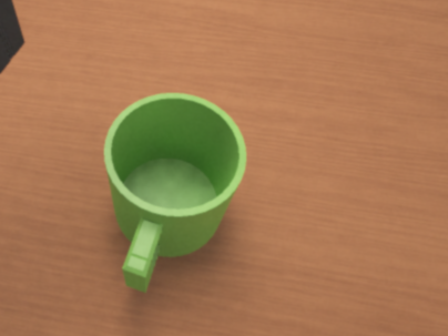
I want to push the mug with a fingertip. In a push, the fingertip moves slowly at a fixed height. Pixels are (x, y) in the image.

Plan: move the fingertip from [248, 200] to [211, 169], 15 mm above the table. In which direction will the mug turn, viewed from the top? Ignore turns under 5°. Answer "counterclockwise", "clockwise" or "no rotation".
counterclockwise
